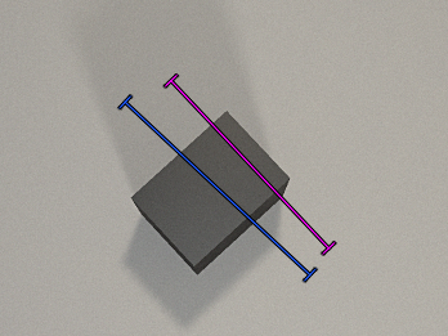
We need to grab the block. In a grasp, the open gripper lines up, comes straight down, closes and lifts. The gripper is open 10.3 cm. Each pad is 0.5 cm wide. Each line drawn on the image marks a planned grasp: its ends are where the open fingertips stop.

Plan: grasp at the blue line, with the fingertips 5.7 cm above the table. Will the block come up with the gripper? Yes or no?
No
